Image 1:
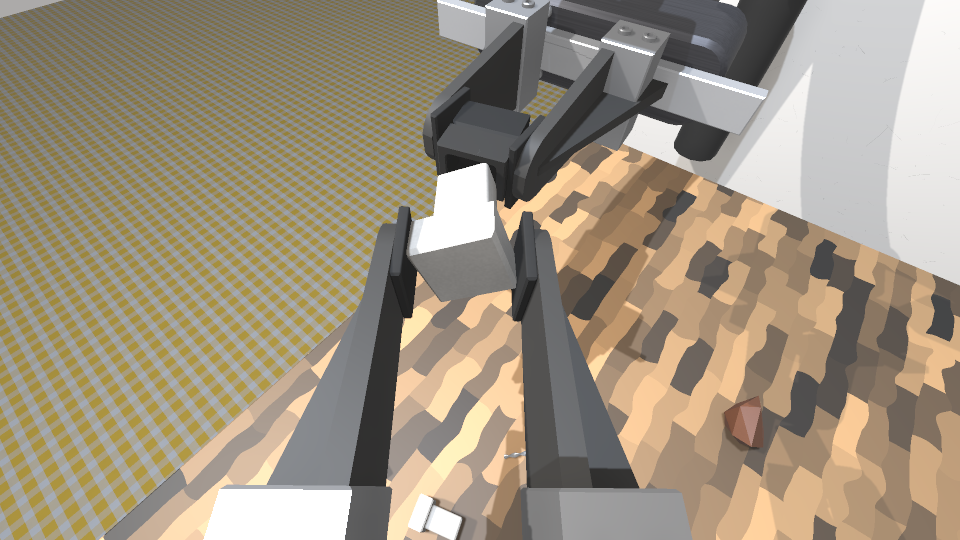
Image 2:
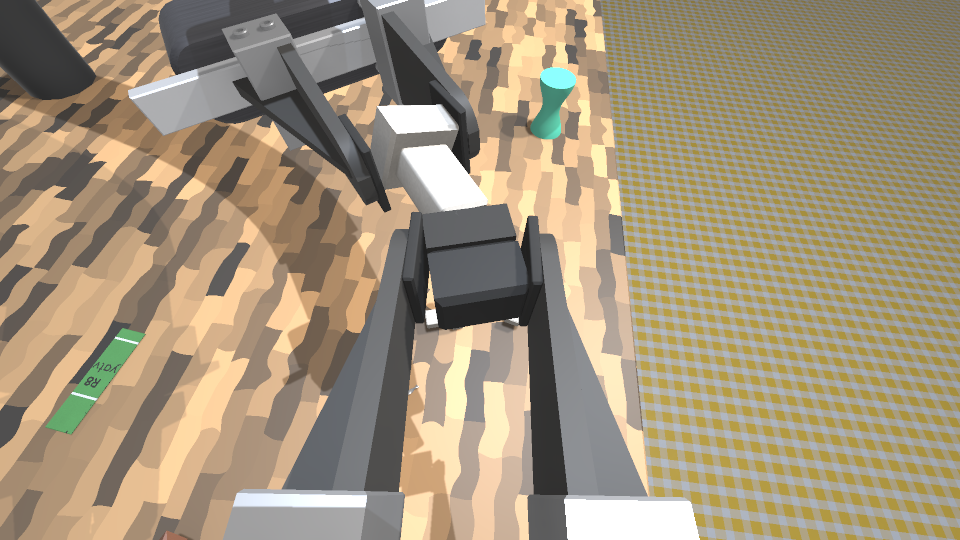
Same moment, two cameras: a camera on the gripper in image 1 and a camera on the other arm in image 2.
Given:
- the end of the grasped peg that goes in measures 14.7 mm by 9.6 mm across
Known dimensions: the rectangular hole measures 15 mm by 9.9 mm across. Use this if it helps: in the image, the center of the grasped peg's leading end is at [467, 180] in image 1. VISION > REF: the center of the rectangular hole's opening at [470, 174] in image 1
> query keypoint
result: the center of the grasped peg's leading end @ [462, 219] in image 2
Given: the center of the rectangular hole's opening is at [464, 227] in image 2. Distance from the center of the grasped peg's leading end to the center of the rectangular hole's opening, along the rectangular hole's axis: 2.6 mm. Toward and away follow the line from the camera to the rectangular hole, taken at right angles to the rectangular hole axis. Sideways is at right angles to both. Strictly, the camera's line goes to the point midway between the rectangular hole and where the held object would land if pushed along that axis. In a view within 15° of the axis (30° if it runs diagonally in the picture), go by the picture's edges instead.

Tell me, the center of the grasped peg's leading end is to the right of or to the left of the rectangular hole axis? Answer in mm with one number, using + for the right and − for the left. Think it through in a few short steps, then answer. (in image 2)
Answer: Tip at [462, 219], rectangular hole at [464, 227]
Gap along the axis ≈ 2.6 mm
Pushed straight in, it lands at [464, 227]
Its miss has a component of 0.0 px to the left
Scale that way ≈ 3.95 px/mm
Offset = 0.0 / 3.95 = 0.0 mm
Answer: 0.0

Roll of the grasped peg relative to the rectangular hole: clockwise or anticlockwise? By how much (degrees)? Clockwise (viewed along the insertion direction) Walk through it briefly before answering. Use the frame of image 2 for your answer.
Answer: Across its tip, its midline runs from [441, 224] to [482, 214]
Matched to the rectangular hole, that would run from [440, 229] to [483, 209]
So it's rolled about 20° anticlockwise
Answer: 20° anticlockwise

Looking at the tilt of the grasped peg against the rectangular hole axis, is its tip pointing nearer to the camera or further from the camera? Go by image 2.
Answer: Further

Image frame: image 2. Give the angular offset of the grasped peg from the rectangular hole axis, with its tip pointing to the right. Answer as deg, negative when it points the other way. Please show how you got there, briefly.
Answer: Tip at [462, 219]
30 mm back along its center line: [409, 143]
If it were straight, that would be at [445, 140]
The difference has a component of 35.6 px to the left
At about 3.44 px/mm, that's 35.6 / 3.44 = 10.3 mm
Its tail end leans asin(10.3 / 30) = 20° that way, so its tip points to the right
Answer: 20

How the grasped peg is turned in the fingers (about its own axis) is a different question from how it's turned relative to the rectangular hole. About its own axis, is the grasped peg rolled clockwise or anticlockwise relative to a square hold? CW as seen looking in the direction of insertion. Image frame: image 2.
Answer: Anticlockwise
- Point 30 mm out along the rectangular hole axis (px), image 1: [424, 252]
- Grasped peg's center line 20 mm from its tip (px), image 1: [465, 231]
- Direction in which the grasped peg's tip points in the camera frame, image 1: [0.00, -0.78, 0.62]
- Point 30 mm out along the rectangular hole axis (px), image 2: [447, 147]
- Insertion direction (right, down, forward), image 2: [0.19, 0.84, -0.50]
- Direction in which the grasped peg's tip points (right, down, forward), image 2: [0.53, 0.77, -0.36]
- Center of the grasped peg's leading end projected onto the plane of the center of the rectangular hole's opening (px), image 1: [470, 174]
